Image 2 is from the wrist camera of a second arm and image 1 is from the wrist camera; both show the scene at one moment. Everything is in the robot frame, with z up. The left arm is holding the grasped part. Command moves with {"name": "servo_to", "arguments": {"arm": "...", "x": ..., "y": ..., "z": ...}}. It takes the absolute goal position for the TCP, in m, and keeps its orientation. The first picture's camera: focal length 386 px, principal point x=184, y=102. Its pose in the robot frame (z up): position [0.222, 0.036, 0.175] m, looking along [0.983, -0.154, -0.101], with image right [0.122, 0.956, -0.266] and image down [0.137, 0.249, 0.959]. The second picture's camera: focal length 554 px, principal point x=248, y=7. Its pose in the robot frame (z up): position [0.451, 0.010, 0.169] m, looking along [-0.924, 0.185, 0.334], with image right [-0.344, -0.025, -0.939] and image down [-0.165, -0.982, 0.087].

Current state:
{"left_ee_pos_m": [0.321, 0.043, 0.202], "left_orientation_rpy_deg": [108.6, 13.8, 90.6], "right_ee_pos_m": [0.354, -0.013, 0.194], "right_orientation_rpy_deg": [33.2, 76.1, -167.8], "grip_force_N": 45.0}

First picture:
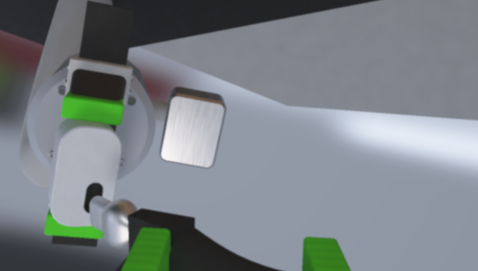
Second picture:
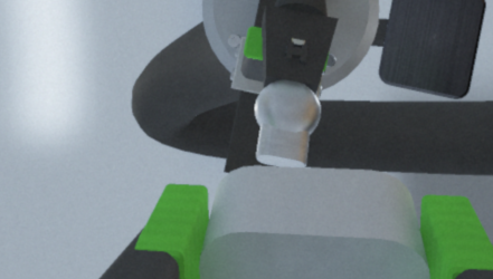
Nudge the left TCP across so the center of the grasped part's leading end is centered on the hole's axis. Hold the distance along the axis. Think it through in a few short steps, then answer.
Now at [0.321, 0.043, 0.202]
Move by [0.001, 0.001, 0.001]
x: 0.321 + 0.001 = 0.322
y: 0.043 + 0.001 = 0.044
z: 0.202 + 0.001 = 0.203
Answer: {"name": "servo_to", "arguments": {"arm": "left", "x": 0.322, "y": 0.044, "z": 0.203}}

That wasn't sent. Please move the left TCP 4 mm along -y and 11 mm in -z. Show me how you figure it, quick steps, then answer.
Now at [0.321, 0.043, 0.202]
Move by [0.000, -0.004, -0.011]
x: 0.321 + 0.000 = 0.321
y: 0.043 - 0.004 = 0.039
z: 0.202 - 0.011 = 0.191
Answer: {"name": "servo_to", "arguments": {"arm": "left", "x": 0.321, "y": 0.039, "z": 0.191}}
